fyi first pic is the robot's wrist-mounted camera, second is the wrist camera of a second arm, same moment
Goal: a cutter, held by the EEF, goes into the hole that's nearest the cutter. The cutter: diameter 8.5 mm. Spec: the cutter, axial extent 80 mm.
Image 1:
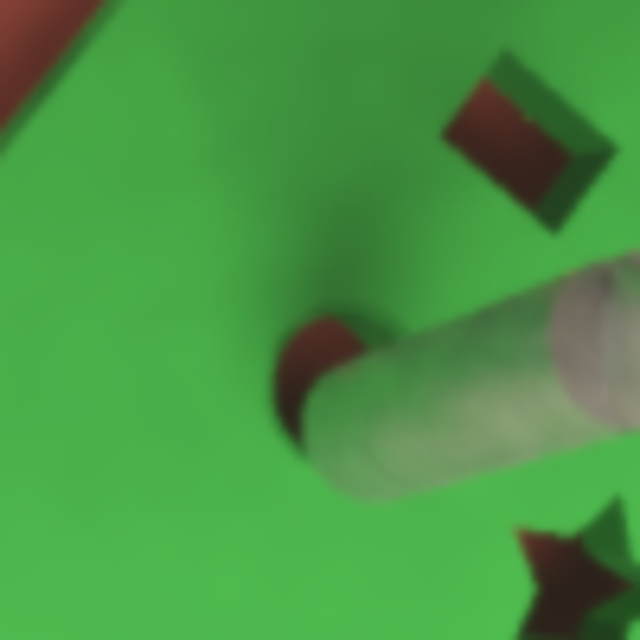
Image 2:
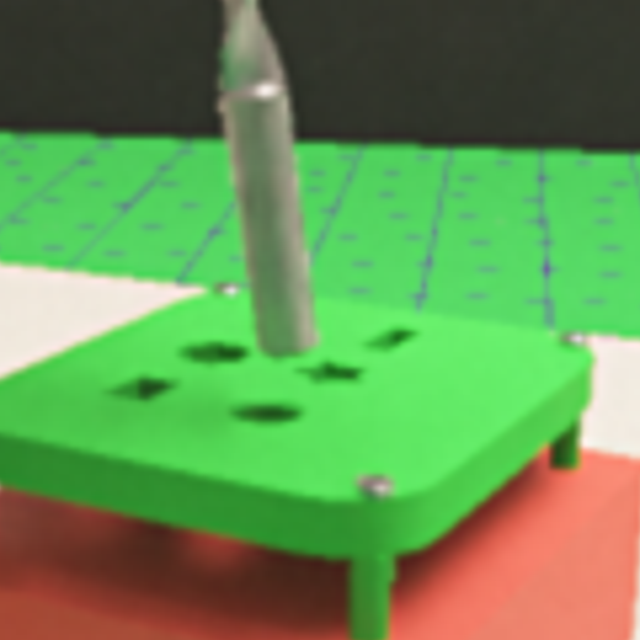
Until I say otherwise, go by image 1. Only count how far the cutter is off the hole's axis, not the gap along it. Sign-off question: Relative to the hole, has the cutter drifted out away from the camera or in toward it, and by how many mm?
In toward the camera, 2 mm
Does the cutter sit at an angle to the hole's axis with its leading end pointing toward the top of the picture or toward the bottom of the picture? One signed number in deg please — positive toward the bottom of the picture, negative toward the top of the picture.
+9
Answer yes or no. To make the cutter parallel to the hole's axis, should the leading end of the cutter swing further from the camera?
yes
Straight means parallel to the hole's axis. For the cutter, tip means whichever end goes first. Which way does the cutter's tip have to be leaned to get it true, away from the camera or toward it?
Away
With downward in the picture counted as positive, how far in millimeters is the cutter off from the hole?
+3 mm
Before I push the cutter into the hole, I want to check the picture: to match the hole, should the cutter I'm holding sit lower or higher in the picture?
higher
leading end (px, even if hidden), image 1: (364,432)
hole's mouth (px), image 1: (347,388)
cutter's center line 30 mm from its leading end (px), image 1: (581,358)
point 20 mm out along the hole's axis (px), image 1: (462,391)
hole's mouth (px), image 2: (266,410)
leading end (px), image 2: (289,351)
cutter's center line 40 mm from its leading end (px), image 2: (247,55)
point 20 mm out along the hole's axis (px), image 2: (269,269)
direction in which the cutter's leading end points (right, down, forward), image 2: [0.15, 0.95, 0.29]
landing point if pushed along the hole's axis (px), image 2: (287,414)
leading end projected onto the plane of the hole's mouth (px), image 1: (316,429)
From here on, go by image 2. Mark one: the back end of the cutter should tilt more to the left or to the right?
right
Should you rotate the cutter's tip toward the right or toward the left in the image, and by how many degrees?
Toward the left, 9°
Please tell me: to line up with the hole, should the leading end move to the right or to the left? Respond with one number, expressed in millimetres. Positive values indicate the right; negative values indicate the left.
-3
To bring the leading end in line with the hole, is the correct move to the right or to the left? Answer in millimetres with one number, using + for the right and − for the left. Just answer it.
-3
